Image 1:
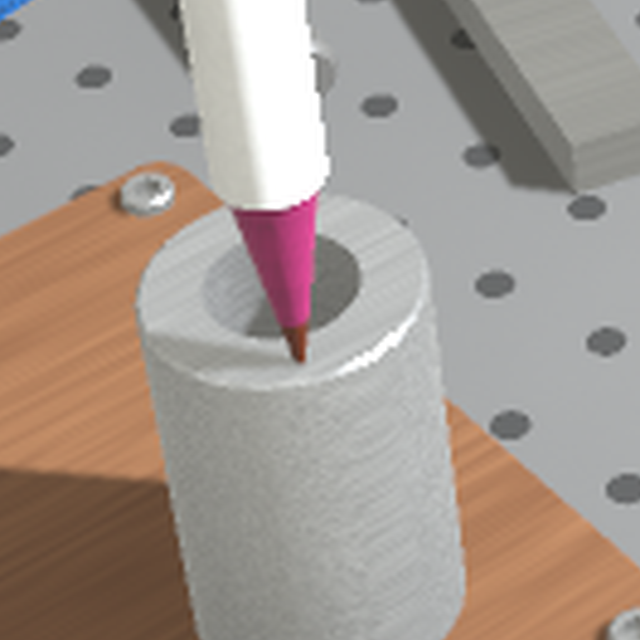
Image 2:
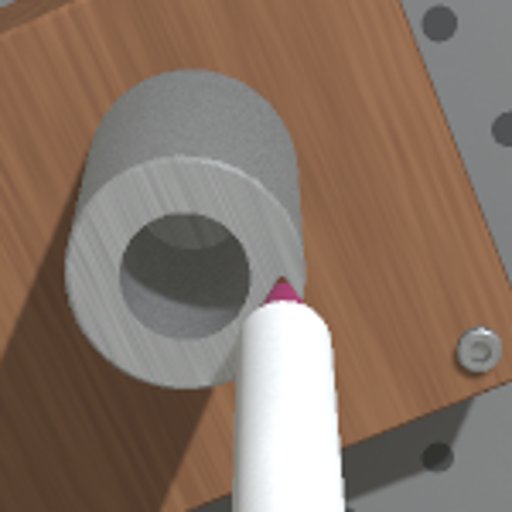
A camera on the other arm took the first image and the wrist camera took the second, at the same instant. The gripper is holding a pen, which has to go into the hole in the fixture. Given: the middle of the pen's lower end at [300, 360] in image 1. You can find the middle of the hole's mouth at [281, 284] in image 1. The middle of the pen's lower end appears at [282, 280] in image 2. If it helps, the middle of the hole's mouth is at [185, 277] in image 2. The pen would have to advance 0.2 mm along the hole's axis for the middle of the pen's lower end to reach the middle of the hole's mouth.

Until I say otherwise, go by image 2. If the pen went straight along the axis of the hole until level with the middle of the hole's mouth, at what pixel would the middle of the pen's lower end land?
[282, 279]
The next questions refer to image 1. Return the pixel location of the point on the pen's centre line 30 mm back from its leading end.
[247, 40]
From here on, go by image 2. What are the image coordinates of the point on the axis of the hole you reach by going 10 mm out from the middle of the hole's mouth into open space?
[182, 312]
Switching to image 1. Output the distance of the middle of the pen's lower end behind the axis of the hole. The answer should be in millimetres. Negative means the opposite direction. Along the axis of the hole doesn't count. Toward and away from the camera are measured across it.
-9.1
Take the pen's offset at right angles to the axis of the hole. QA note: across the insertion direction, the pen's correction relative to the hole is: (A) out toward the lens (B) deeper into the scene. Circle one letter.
B
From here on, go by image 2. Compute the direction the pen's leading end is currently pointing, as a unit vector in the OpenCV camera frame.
[0.00, -0.50, 0.86]
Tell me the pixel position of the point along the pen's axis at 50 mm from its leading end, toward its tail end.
[287, 494]
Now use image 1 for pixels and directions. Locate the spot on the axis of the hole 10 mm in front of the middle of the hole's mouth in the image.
[265, 184]
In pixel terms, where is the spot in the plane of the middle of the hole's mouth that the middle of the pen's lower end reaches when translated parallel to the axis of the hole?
[300, 362]
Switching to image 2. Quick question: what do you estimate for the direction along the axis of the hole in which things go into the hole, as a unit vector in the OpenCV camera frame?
[-0.01, -0.50, 0.87]
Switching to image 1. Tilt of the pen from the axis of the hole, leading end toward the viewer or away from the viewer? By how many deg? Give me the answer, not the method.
0°
